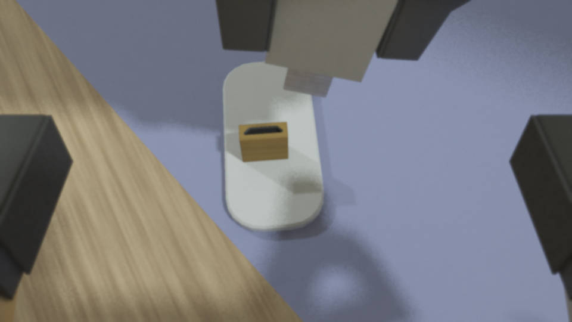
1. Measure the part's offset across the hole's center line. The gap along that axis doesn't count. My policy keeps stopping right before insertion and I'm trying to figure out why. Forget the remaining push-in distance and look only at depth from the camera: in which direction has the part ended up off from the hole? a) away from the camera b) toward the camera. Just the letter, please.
b
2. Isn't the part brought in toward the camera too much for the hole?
Yes
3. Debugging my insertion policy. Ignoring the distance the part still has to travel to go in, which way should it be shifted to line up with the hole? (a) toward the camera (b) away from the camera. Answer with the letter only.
b
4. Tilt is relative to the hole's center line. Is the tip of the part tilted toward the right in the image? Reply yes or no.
no
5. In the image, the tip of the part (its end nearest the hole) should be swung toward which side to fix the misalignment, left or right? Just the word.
right
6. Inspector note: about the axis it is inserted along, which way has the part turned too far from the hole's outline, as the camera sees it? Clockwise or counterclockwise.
clockwise
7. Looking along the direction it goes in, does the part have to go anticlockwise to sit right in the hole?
Yes
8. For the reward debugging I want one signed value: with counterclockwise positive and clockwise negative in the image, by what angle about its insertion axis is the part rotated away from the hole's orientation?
-12°
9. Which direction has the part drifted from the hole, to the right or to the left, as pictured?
It has drifted to the right.
